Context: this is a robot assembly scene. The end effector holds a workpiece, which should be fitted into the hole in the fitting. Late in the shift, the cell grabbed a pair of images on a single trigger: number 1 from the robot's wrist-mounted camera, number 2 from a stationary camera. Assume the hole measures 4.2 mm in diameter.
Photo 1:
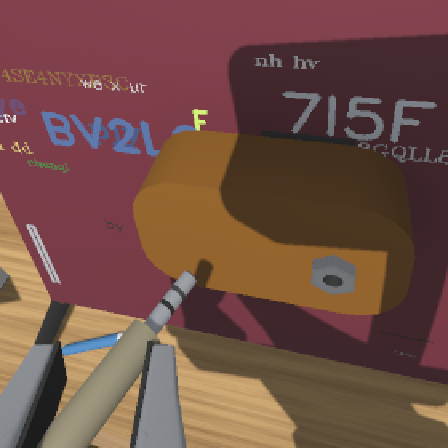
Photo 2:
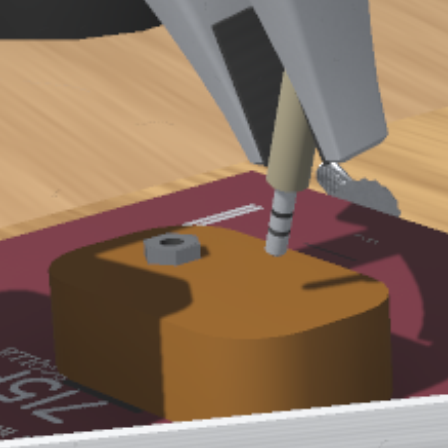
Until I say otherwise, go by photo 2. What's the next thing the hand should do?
Swing the workpiece's back end 10.3° to the left and 16.9° away from the viewer, pivoting on its tip. Shift the workpiece 17 mm to the left and 24 mm away from the viewer. Then slide it straight in.
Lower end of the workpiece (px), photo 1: (190, 275)
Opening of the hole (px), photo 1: (333, 280)
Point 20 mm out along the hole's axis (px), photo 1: (328, 388)
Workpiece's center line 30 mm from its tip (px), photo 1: (82, 417)
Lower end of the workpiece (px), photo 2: (275, 252)
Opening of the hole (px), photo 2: (171, 242)
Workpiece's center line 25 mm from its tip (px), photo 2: (297, 122)
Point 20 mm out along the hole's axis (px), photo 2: (164, 127)
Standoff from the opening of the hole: 5 mm
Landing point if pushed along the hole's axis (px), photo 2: (277, 283)
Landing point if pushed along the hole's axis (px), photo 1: (197, 254)
